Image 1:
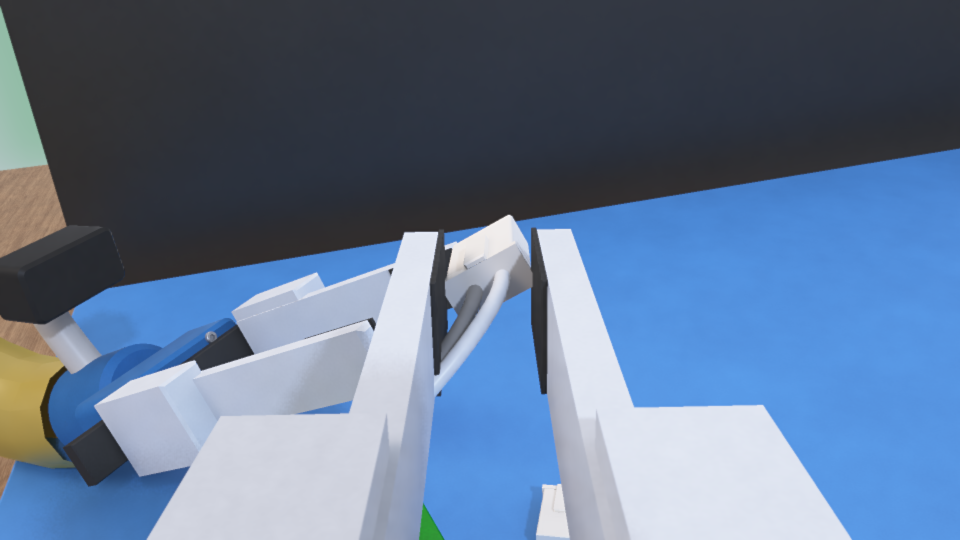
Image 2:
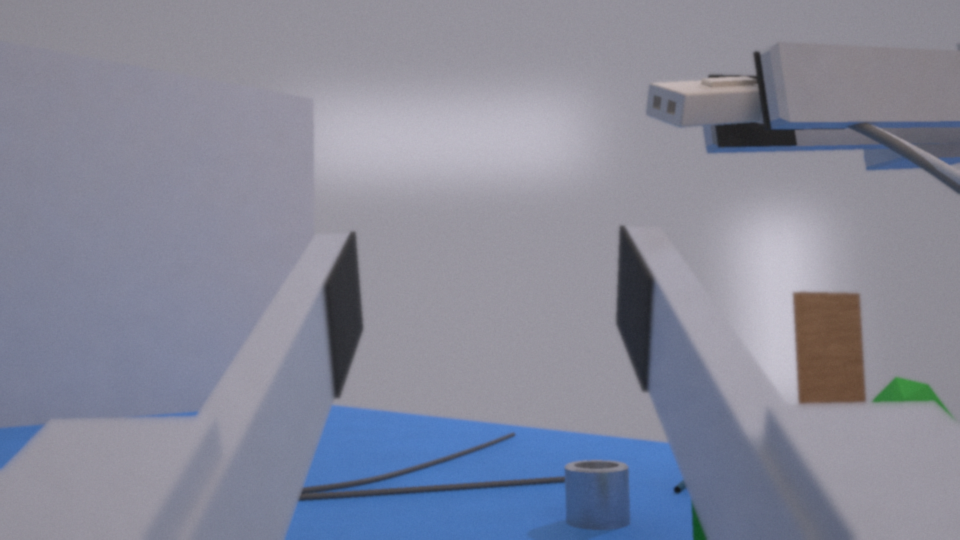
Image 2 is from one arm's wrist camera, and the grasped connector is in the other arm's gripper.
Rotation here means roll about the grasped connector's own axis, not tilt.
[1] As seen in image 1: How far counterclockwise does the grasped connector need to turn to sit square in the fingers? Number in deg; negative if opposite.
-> -29

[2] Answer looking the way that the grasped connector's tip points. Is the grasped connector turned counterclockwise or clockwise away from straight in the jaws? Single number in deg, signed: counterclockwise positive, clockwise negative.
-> 29

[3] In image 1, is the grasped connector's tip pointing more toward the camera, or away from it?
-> away
